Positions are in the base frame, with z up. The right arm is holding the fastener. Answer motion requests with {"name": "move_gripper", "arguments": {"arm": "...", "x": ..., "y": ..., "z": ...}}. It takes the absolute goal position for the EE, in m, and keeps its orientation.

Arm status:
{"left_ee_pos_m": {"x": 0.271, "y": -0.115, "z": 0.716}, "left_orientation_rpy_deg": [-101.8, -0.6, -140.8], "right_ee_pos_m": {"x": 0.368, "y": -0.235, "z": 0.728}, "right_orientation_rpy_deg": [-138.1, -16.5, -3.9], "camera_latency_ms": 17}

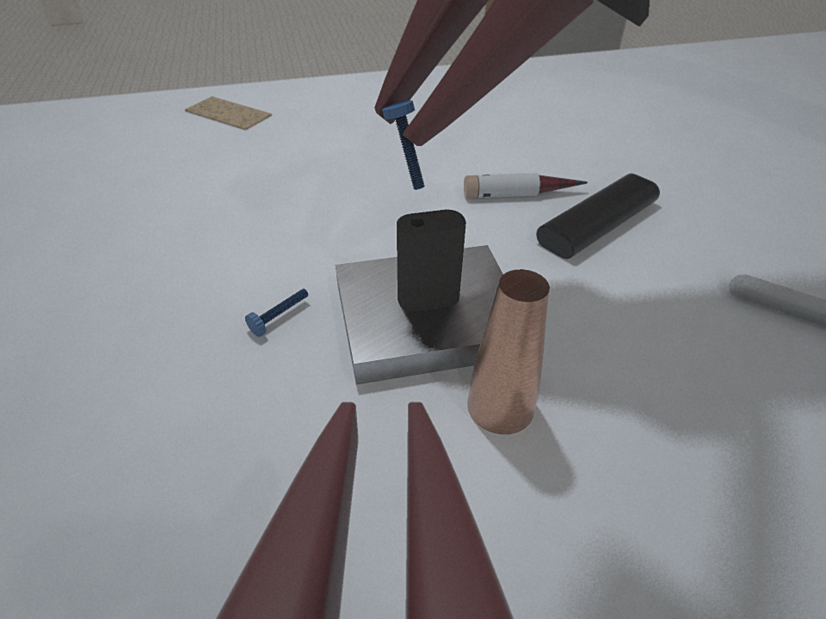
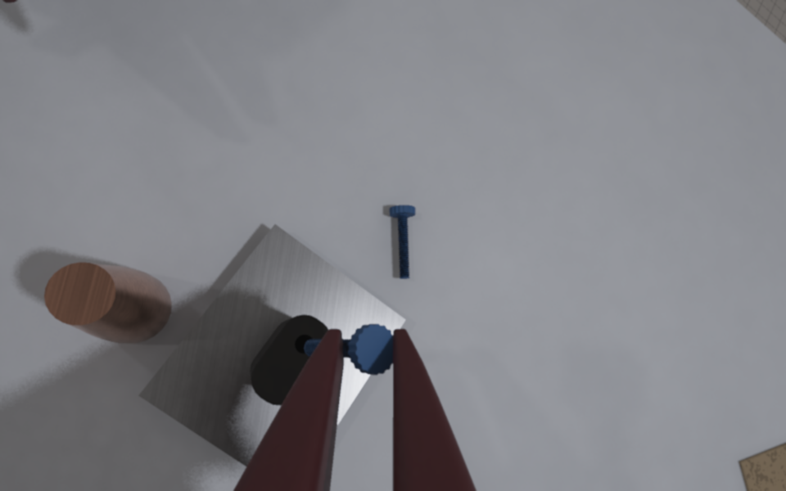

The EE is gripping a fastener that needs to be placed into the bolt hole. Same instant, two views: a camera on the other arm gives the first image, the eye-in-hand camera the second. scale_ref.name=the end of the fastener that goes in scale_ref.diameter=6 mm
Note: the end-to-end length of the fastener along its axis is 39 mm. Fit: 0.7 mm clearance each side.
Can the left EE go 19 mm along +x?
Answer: {"name": "move_gripper", "arguments": {"arm": "left", "x": 0.290, "y": -0.115, "z": 0.716}}
